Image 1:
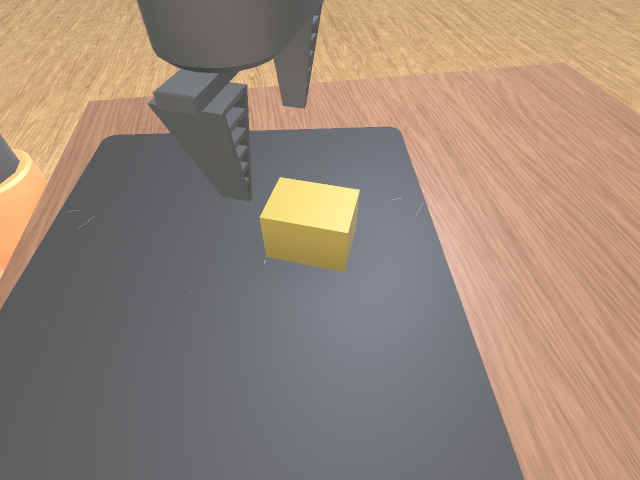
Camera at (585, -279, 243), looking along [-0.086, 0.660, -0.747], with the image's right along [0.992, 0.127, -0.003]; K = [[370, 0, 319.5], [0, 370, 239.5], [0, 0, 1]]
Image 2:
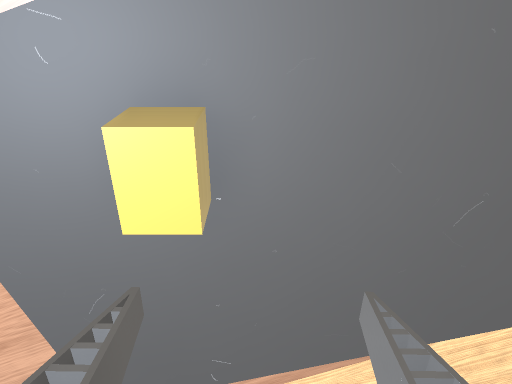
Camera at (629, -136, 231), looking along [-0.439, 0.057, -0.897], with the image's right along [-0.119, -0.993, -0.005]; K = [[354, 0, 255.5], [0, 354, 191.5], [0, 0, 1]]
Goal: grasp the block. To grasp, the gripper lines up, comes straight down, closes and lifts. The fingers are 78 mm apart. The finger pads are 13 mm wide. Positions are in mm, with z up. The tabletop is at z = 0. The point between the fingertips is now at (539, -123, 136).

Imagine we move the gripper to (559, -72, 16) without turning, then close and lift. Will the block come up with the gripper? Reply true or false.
true

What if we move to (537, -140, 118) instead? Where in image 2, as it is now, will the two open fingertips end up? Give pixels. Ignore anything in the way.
(197, 269) and (391, 272)
